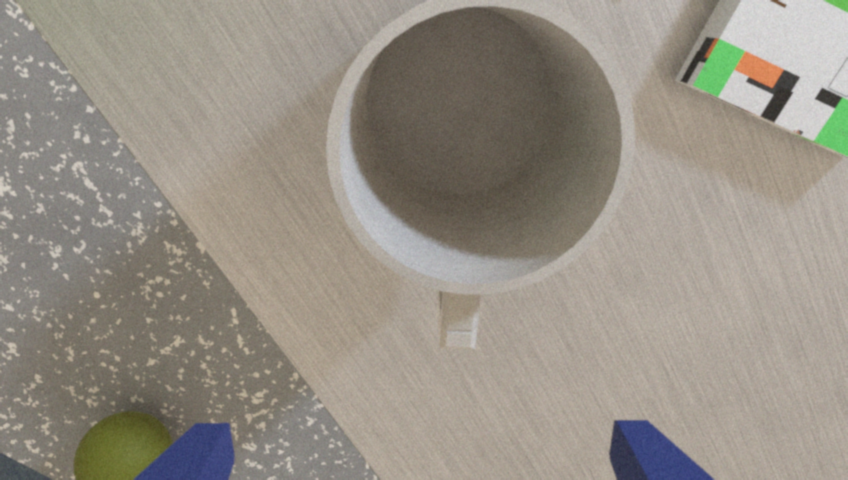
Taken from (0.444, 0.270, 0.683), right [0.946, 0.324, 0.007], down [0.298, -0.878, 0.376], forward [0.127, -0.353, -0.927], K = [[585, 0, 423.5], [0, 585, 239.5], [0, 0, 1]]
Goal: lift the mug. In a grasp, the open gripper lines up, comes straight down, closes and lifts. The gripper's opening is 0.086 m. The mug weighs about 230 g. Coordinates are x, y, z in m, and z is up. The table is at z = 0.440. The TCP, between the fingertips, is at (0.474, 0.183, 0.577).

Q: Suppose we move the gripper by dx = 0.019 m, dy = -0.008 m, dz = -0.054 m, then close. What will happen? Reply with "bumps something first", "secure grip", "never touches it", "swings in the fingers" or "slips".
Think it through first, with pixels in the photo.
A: Open fingertips: (335, 358) and (602, 356)
Their height above the table: 0.083 m
Way in: clear.
Between the pads: nothing. They close 0.005 m short of it.
Answer: never touches it

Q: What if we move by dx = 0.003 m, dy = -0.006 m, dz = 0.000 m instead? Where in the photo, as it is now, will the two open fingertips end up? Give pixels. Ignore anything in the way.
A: (238, 461) and (610, 458)

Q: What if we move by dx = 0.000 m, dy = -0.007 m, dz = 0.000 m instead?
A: (225, 464) and (597, 461)
